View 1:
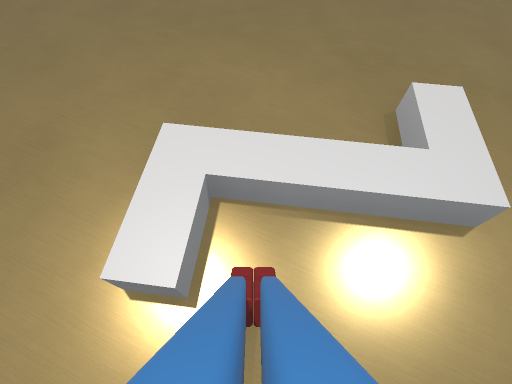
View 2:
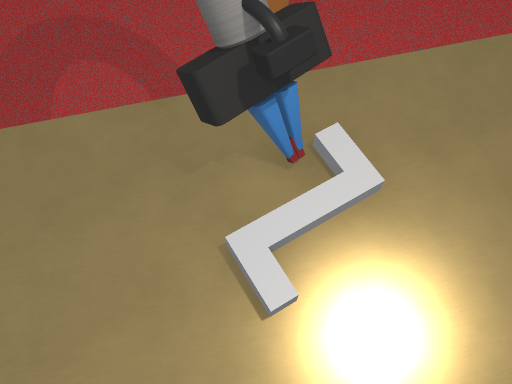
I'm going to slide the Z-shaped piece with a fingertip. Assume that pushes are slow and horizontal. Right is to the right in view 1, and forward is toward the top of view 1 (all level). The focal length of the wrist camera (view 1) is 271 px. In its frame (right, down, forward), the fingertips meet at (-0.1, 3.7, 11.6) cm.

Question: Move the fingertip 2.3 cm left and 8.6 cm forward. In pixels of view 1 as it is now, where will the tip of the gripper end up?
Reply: (214, 129)

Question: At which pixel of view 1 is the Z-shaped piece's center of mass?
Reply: (316, 173)

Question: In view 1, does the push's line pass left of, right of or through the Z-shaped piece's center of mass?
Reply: Left of it

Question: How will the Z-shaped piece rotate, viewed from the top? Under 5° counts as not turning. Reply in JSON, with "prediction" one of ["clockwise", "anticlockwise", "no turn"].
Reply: {"prediction": "clockwise"}

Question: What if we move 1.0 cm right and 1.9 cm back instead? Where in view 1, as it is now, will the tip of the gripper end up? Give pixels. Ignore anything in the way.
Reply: (279, 327)
